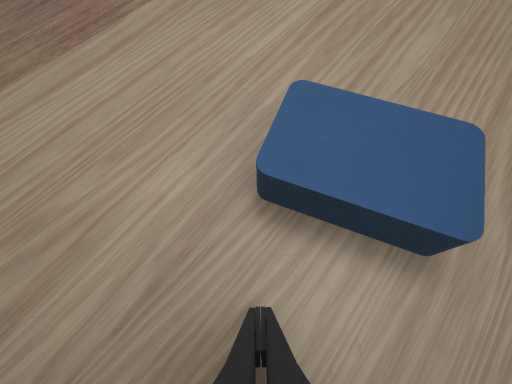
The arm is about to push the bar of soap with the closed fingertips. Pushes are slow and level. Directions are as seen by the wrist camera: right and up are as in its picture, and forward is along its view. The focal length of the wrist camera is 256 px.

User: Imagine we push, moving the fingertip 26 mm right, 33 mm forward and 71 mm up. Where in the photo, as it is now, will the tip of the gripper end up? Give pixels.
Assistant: (310, 143)

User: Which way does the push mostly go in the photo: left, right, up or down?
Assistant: up

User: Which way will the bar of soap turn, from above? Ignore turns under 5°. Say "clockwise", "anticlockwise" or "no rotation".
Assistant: clockwise

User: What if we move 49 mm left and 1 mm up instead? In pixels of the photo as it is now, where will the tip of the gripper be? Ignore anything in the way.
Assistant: (130, 311)

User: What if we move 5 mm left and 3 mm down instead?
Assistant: (246, 321)

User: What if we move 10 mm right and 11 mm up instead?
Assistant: (286, 284)
